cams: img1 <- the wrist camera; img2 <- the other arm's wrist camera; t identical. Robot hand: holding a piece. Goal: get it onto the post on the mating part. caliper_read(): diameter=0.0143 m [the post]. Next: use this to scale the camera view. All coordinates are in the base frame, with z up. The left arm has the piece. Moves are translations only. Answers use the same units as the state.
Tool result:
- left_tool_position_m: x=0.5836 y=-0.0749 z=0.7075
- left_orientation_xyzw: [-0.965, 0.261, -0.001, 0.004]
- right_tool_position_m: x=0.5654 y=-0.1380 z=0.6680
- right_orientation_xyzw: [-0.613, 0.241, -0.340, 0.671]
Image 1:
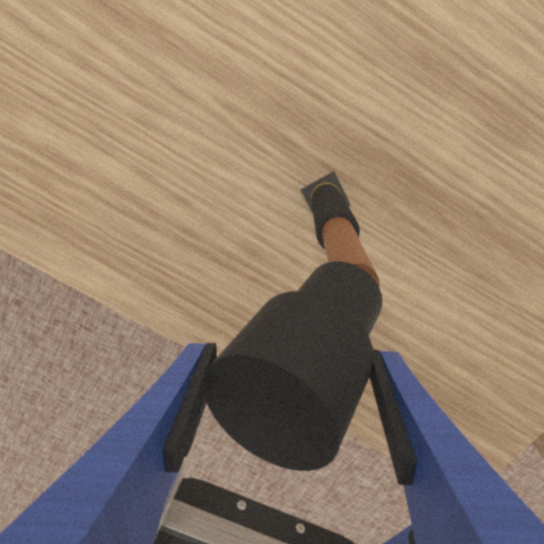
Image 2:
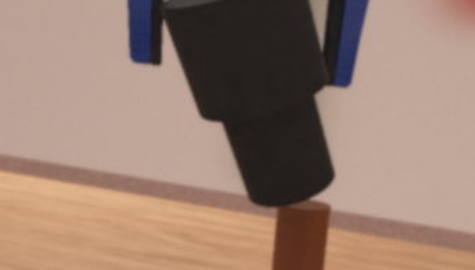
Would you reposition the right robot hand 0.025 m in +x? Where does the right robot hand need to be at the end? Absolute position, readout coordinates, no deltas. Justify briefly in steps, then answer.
Now at x=0.5654 y=-0.1380 z=0.6680
Move by x=0.0250 y=0.0000 z=0.0000
x: 0.5654 + 0.0250 = 0.5904
y: -0.1380 + 0.0000 = -0.1380
z: 0.6680 + 0.0000 = 0.6680
Final answer: x=0.5904 y=-0.1380 z=0.6680
